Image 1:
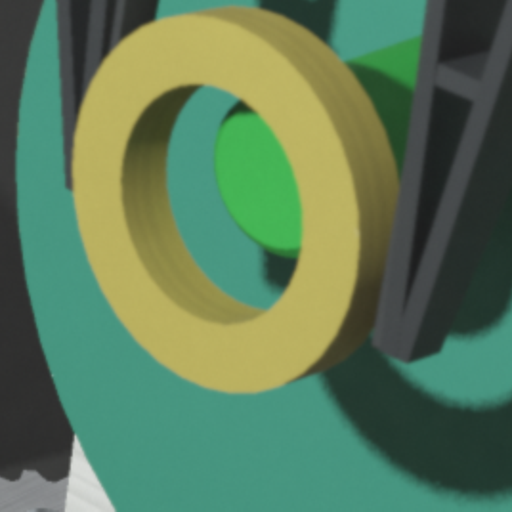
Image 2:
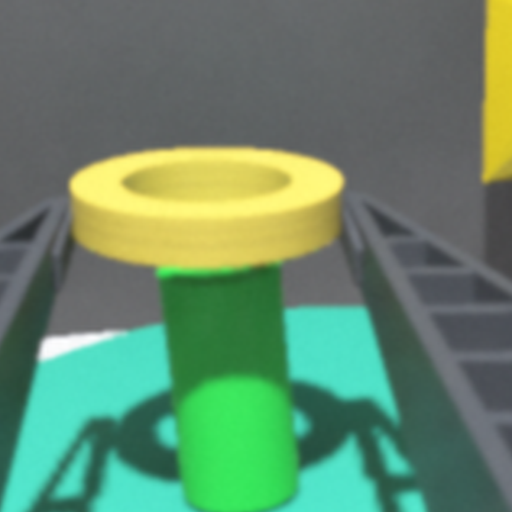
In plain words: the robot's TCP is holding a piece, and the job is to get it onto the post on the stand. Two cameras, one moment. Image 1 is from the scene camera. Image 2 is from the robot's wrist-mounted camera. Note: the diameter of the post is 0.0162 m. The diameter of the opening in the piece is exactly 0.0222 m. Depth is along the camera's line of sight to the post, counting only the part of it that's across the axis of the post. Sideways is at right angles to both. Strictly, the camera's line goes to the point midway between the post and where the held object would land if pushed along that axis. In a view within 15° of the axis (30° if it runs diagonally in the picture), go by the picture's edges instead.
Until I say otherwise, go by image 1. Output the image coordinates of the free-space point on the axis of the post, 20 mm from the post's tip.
[141, 227]

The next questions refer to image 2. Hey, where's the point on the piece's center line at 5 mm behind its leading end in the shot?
[206, 190]

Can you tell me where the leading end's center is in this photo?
[207, 226]

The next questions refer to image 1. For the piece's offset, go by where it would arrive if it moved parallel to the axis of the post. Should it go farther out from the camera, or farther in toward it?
Farther out from the camera, 1 mm.

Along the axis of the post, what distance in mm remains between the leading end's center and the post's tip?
4 mm

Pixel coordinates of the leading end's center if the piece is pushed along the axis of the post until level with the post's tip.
[283, 181]

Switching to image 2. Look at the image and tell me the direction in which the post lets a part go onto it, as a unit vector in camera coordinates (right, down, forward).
[0.10, 0.96, 0.25]

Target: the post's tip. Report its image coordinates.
[217, 258]

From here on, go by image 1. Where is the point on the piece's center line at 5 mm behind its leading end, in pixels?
[219, 201]

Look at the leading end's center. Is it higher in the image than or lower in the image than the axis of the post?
lower

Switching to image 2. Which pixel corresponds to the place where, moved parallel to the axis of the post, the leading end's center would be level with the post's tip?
[210, 258]

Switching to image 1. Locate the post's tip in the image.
[274, 176]

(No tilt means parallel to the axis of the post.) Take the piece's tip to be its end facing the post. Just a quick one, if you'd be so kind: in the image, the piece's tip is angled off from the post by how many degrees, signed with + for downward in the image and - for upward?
+4°

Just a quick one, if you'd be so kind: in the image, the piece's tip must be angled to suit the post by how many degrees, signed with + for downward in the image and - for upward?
-4°

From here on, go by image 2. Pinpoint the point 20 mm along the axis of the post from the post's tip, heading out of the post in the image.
[202, 108]

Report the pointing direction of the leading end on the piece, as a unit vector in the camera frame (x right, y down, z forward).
[0.02, 0.96, 0.28]

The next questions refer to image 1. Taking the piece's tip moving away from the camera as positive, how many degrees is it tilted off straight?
-3°

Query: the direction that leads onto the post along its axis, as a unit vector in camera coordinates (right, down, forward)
[0.69, -0.14, 0.71]

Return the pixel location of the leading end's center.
[255, 191]
